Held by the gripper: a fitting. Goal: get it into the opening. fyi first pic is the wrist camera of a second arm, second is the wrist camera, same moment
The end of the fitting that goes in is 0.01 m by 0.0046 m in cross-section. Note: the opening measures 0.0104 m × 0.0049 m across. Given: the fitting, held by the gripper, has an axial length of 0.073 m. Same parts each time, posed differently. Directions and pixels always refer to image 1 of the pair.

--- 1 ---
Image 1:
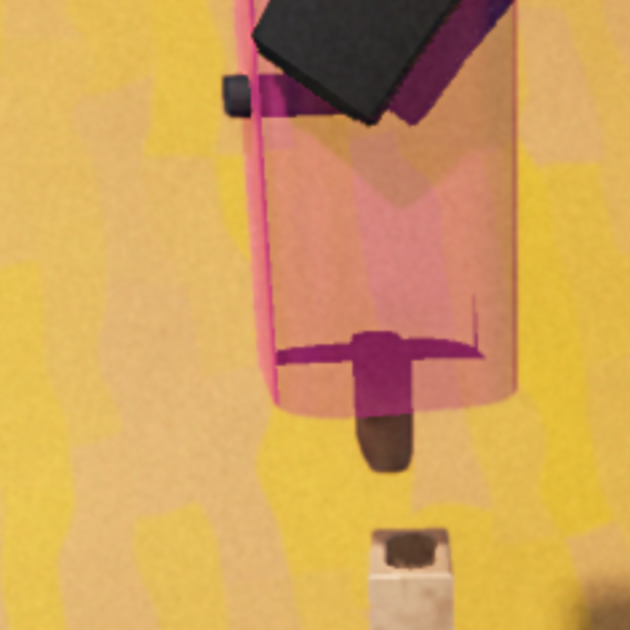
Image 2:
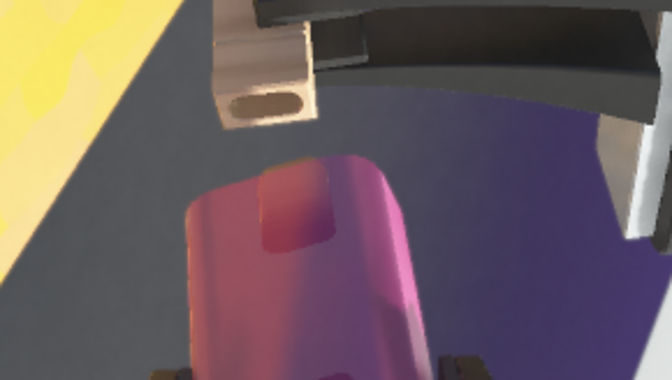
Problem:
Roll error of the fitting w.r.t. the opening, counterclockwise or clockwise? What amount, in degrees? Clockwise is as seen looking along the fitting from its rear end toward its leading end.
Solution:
Counterclockwise, 12 degrees
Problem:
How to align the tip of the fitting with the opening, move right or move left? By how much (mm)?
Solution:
Right, 2.3 mm
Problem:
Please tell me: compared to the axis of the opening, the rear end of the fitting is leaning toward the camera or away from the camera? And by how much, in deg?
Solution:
Toward, 3 degrees
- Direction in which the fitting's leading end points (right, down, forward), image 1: [0.02, 0.95, 0.31]
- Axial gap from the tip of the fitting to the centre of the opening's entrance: 10.2 mm

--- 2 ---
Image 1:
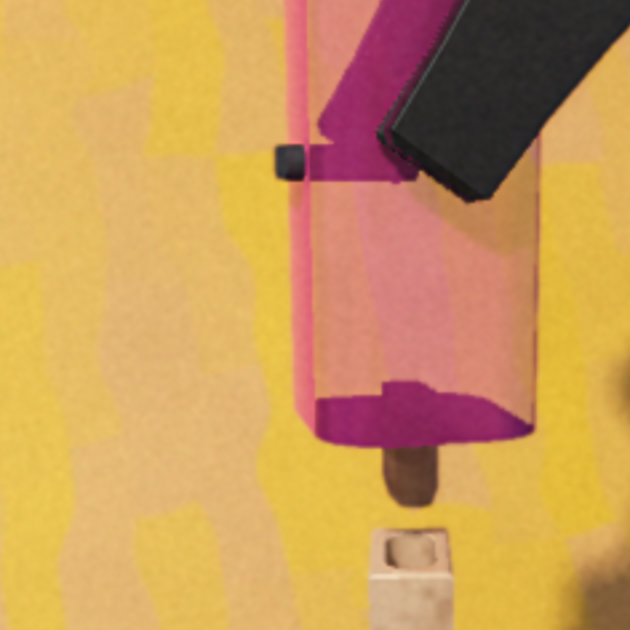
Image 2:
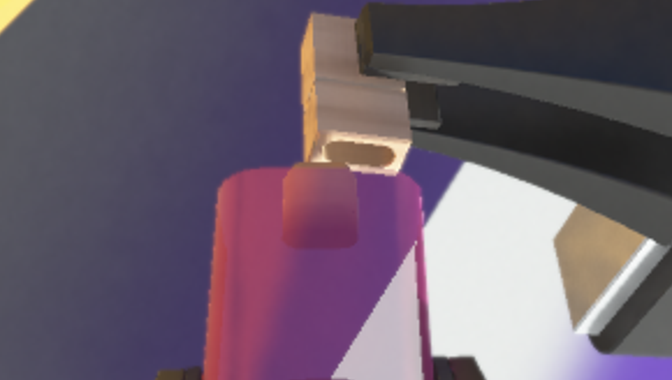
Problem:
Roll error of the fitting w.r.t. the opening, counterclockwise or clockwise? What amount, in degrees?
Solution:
Counterclockwise, 13 degrees
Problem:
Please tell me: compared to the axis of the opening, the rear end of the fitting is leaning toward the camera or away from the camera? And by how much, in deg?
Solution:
Away, 3 degrees
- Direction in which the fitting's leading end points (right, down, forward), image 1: [0.00, 0.98, 0.22]
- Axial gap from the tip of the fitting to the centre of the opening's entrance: 3.6 mm

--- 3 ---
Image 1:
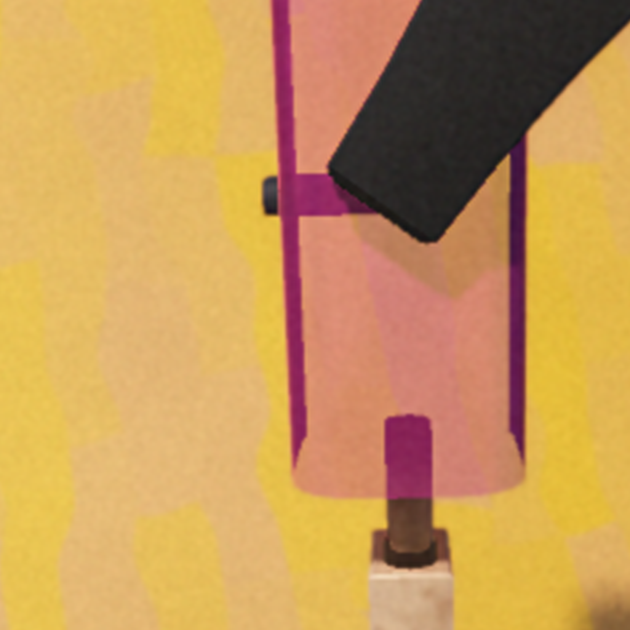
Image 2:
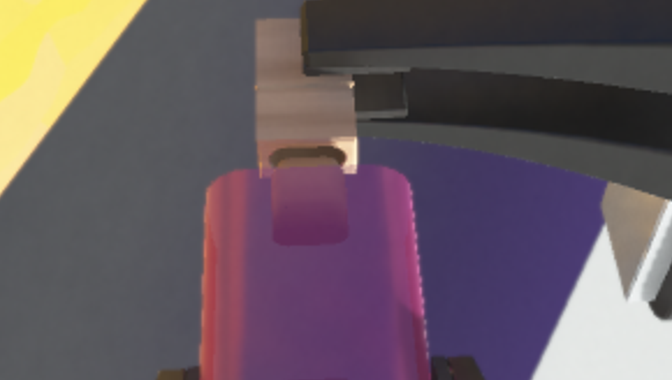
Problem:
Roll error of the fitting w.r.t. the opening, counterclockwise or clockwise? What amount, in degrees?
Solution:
0 degrees
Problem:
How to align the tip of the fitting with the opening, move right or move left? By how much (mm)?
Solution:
0.0 mm
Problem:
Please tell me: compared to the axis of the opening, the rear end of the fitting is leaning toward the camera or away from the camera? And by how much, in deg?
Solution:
0 degrees
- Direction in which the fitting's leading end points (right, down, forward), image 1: [0.01, 0.96, 0.27]
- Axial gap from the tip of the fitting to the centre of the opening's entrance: 1.1 mm

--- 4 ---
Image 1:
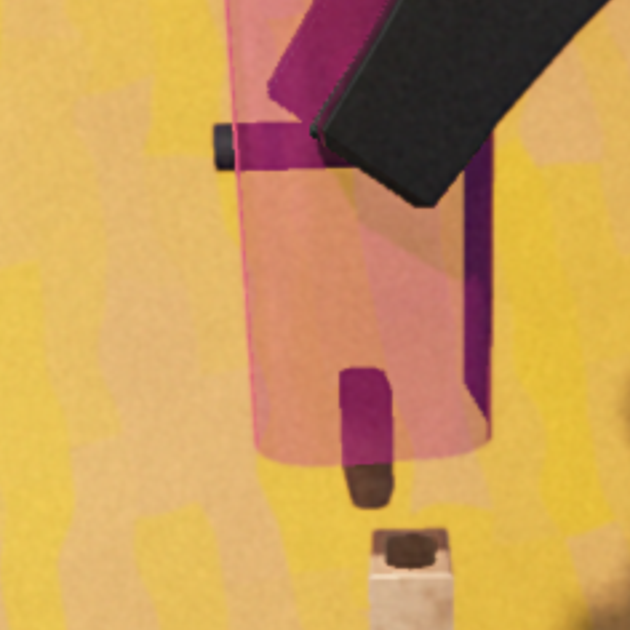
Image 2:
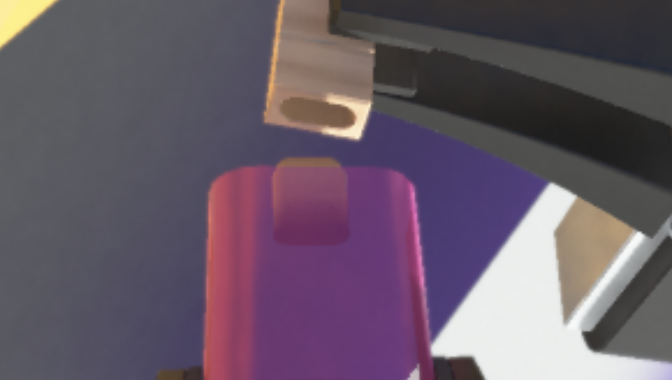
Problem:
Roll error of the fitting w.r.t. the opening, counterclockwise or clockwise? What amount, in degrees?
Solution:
Counterclockwise, 8 degrees
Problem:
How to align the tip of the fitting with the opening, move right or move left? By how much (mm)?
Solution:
Right, 4.0 mm
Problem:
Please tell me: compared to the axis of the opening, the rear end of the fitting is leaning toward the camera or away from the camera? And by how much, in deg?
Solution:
Toward, 6 degrees
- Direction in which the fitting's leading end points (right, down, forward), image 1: [0.01, 0.93, 0.36]
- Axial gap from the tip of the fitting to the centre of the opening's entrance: 6.0 mm

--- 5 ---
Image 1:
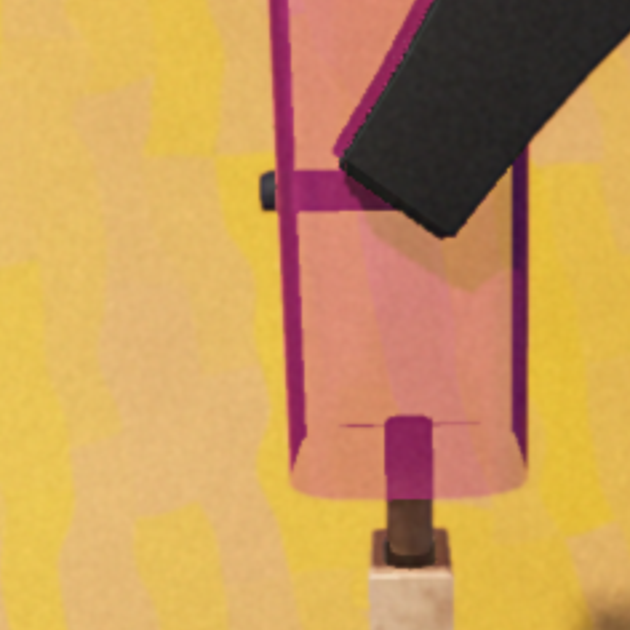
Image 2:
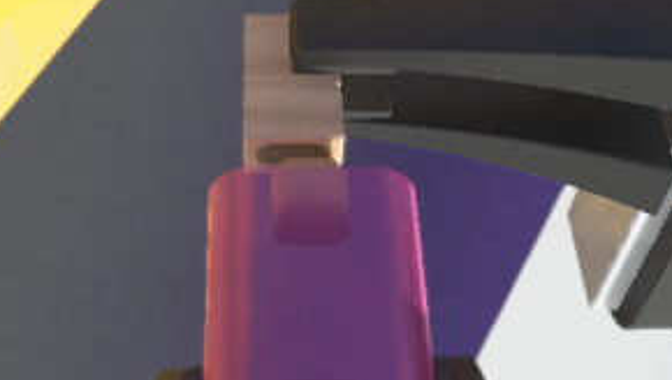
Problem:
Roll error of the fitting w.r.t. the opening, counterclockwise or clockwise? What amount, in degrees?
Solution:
0 degrees
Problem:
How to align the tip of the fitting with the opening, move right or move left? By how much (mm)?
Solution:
0.0 mm
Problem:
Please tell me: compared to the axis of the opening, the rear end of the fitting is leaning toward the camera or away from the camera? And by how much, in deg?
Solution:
0 degrees
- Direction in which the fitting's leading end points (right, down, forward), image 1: [0.01, 0.96, 0.26]
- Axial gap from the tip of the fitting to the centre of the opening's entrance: 1.7 mm

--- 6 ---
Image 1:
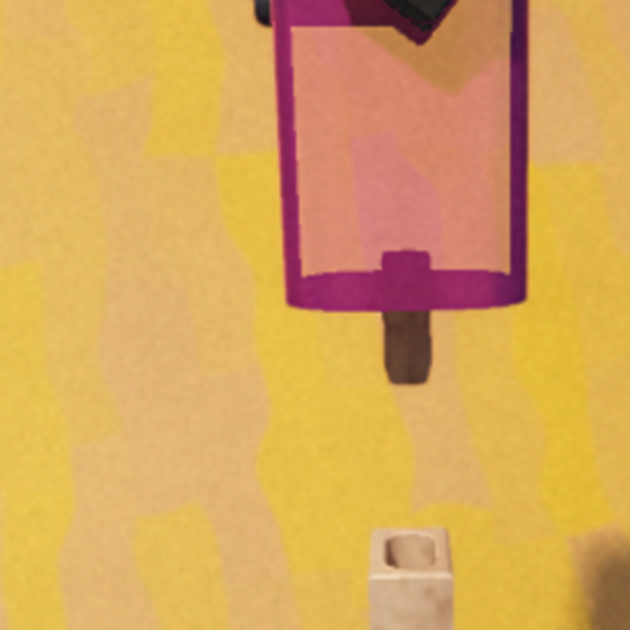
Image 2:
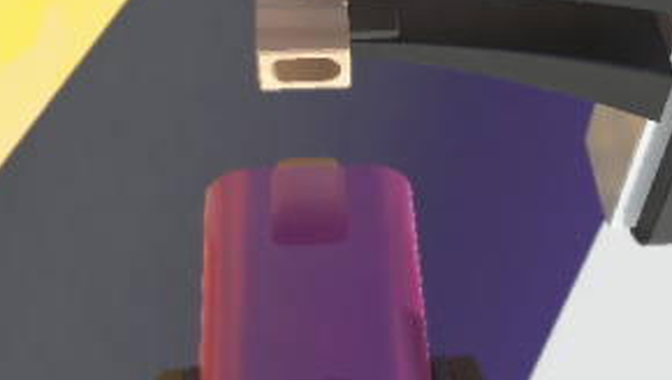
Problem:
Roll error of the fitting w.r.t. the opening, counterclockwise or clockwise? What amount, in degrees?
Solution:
0 degrees
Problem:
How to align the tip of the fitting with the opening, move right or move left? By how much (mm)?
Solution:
Left, 0.1 mm
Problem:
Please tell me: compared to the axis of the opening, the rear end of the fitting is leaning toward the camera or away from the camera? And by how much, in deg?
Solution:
0 degrees
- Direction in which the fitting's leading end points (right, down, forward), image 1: [0.01, 0.96, 0.27]
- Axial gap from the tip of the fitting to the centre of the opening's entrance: 17.6 mm
